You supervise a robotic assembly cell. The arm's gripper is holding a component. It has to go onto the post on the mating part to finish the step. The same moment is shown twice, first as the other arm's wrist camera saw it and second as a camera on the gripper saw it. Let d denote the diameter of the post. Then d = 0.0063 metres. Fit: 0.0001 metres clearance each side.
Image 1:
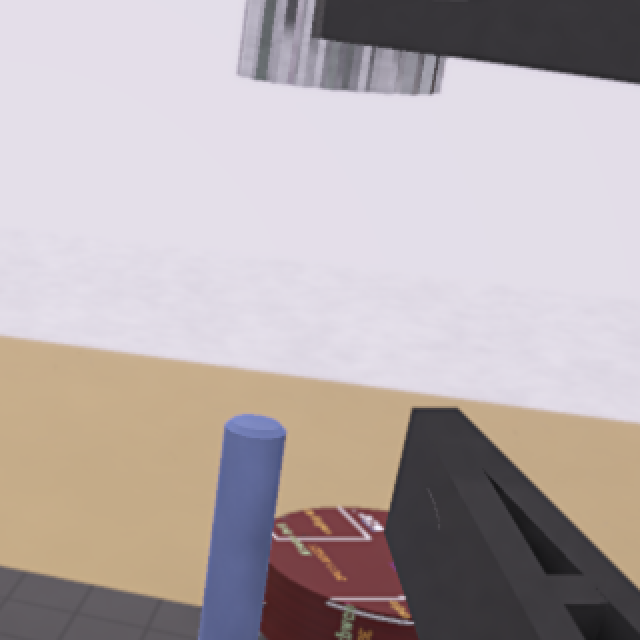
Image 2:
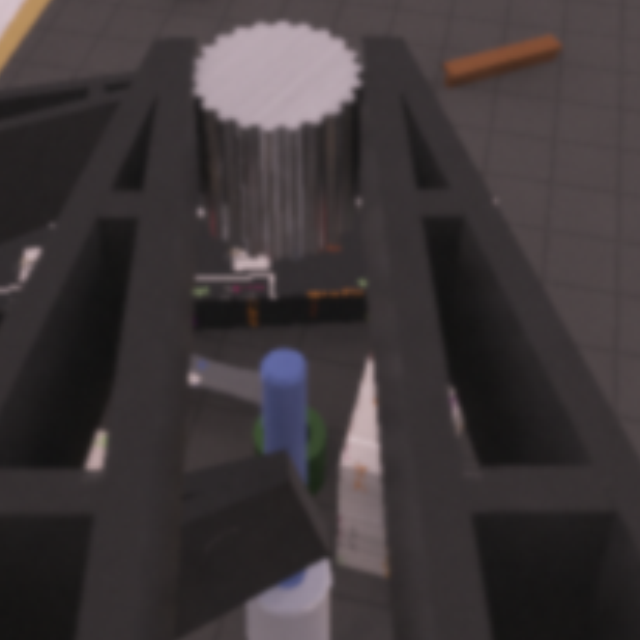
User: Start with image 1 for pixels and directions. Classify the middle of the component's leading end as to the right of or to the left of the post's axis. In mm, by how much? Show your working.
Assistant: Lower end at [336, 83], post at [256, 422]
Gap along the axis ≈ 34.4 mm
Pushed straight on, it lands at [289, 425]
Its miss has a component of 33.2 px to the right
Scale that way ≈ 9.96 px/mm
Offset = 33.2 / 9.96 = 3.3 mm
=> 3.3 mm right
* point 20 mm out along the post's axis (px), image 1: [281, 230]
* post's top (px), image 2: [283, 364]
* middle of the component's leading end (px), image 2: [280, 201]
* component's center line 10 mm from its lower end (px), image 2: [278, 139]
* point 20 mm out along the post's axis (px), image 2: [282, 264]
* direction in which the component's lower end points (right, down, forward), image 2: [0.03, 0.81, 0.59]
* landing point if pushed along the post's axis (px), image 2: [283, 384]
